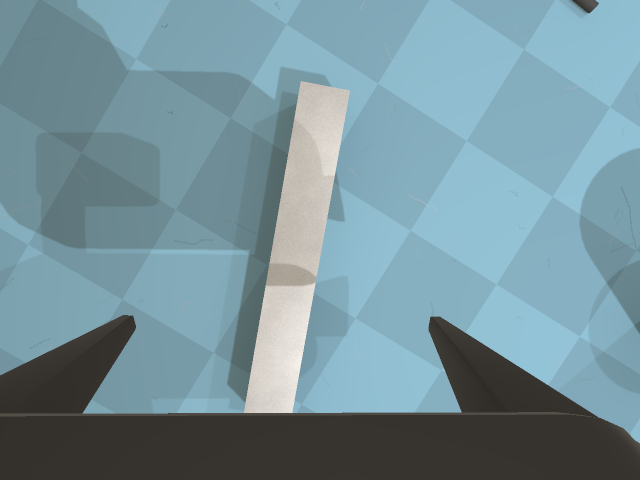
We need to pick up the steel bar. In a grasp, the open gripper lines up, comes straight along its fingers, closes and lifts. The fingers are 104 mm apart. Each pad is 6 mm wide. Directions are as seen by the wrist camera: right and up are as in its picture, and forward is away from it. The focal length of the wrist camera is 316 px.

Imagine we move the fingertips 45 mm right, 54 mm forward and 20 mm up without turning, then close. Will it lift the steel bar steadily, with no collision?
No

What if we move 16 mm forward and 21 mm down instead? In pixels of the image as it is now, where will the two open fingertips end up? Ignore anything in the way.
[158, 363] and [415, 363]
